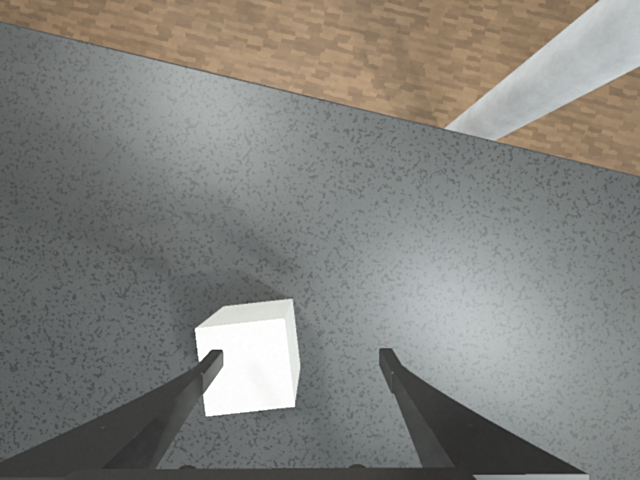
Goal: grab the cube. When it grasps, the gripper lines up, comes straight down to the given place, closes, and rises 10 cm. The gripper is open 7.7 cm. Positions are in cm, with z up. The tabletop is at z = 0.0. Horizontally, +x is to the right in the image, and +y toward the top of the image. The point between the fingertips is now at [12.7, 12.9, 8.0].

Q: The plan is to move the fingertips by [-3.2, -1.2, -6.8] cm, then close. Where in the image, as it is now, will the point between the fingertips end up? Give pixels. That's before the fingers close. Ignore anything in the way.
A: [263, 334]

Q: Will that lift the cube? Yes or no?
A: Yes

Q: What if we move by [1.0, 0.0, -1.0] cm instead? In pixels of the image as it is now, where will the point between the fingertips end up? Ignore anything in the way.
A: [321, 349]

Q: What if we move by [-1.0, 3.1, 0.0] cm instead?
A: [282, 296]

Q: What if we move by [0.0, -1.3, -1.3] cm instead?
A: [302, 370]

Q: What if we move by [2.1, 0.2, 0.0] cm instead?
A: [343, 353]

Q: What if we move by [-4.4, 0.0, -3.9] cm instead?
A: [235, 331]

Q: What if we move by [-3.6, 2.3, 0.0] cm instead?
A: [229, 311]

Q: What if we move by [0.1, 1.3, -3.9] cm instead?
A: [306, 310]

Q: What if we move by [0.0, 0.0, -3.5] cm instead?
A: [305, 333]
